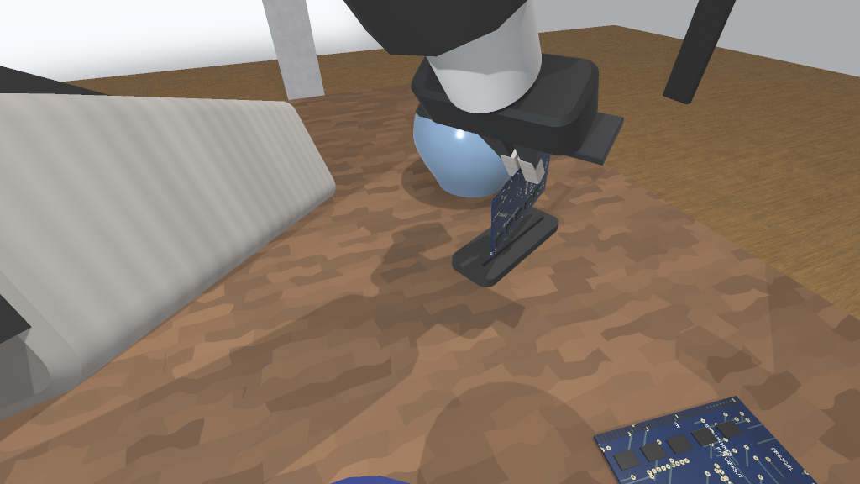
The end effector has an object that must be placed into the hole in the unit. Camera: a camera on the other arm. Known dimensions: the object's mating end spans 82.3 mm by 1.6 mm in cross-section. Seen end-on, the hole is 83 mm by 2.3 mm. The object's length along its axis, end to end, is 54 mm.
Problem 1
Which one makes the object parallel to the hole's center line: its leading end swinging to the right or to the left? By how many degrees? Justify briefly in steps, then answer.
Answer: Leading end at [519, 221]
30 mm back along its center line: [522, 191]
If it were straight, that would be at [525, 186]
The difference has a component of 2.1 px to the left
At about 1.48 px/mm, that's 2.1 / 1.48 = 1.4 mm
Its rear end leans asin(1.4 / 30) = 3° that way, so its leading end points to the right
Answer: left, 3 degrees
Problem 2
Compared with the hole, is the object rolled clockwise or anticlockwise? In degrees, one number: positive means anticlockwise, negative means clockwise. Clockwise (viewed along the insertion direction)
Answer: 8
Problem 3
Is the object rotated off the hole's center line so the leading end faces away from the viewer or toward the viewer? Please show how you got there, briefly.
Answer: If it were straight, the object would be seen about 54° from end-on
It's seen about 44° from end-on
Its rear end leans 54 - 44 = 10° toward the viewer, so its leading end points away from the viewer
Answer: away
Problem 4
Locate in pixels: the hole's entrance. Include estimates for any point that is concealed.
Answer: [516, 239]
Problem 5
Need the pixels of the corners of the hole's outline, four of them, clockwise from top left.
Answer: [482, 263], [542, 216], [544, 217], [485, 265]
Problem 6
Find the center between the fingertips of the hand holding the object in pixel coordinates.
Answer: [526, 173]
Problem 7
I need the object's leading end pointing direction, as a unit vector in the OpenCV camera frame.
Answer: [0.12, 0.65, 0.75]
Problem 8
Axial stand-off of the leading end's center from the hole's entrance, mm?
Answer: 17.1 mm
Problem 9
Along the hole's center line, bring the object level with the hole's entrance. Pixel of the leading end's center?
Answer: [516, 239]
